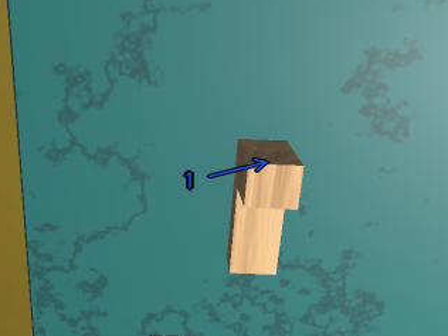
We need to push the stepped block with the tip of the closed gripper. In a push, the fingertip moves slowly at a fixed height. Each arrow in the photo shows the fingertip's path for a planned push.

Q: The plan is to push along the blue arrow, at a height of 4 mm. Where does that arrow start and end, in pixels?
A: From (209, 176) to (266, 162)

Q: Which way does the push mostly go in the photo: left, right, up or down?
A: right

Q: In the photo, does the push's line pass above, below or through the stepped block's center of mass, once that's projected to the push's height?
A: Above it

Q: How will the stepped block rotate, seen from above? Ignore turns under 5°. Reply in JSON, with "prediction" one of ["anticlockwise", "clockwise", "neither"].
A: {"prediction": "clockwise"}
